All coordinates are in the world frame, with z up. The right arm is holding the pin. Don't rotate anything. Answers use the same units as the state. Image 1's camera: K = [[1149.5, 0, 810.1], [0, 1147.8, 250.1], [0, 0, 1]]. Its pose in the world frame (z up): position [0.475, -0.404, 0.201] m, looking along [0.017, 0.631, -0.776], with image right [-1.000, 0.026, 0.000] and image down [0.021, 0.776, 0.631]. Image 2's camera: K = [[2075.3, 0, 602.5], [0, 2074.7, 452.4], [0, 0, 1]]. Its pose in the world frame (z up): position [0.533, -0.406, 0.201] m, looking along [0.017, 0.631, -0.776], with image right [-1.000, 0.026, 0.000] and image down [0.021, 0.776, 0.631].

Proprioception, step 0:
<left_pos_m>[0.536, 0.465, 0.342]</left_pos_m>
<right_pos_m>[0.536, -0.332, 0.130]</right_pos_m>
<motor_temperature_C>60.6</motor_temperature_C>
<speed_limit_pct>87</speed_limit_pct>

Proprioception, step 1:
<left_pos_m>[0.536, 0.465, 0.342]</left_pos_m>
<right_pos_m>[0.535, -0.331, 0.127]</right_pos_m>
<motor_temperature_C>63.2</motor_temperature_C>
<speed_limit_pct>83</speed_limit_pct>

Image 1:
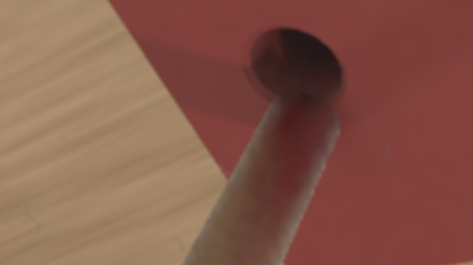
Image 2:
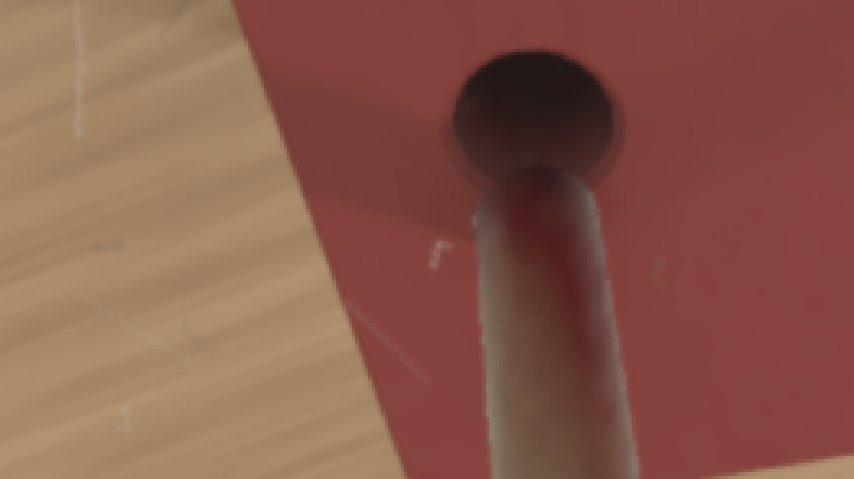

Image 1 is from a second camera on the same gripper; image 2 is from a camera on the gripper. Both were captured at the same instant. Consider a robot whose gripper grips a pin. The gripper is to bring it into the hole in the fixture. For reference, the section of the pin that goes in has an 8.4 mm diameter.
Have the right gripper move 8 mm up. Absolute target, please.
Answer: [0.535, -0.331, 0.135]
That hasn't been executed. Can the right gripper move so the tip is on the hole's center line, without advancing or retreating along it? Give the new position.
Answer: [0.535, -0.337, 0.127]
